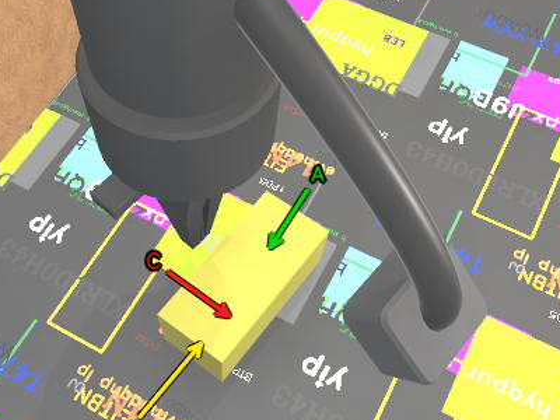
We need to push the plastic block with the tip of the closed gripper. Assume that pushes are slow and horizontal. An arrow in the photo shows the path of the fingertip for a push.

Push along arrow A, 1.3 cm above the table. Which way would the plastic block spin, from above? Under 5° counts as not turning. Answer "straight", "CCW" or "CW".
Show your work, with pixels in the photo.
The push goes from (307, 190) to (270, 246).
In the photo, it goes mostly down.
The center of mass is at (244, 285).
The push's line passes through the center of mass.
Pushing down, through the center of mass, slides it with almost no turn.
Answer: straight
